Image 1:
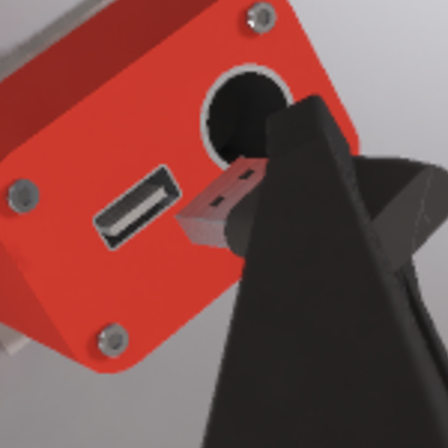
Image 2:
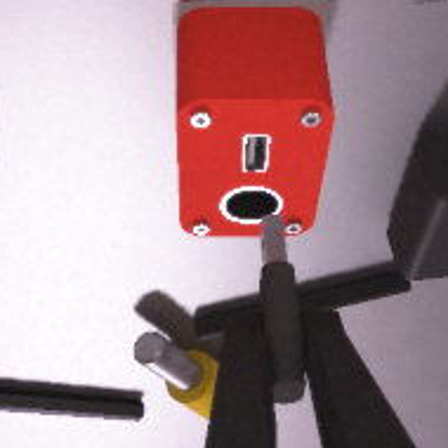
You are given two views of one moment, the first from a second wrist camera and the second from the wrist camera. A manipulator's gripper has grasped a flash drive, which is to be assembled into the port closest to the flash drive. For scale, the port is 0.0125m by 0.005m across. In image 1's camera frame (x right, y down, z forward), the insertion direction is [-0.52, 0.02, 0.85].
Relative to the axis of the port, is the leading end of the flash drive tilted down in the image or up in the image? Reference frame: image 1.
Down

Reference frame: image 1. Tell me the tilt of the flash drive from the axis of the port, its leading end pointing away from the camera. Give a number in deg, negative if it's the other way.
-1

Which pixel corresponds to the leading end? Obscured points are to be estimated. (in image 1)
(215,199)

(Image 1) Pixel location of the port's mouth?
(137,207)

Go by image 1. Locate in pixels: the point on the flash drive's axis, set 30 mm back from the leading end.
(367,214)

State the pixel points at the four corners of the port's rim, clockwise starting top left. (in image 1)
(93,219), (163,165), (180,195), (111,249)

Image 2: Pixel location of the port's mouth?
(255,153)

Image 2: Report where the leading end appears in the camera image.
(271,228)

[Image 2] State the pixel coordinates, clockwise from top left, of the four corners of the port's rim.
(246,136), (268,136), (264,170), (244,170)

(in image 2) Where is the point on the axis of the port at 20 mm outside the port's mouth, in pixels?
(260,224)

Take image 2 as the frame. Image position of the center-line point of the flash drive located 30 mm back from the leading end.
(284,356)

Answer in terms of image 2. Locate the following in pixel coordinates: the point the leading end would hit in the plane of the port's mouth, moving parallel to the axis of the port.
(266,160)

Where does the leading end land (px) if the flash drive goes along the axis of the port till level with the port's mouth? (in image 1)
(142,181)
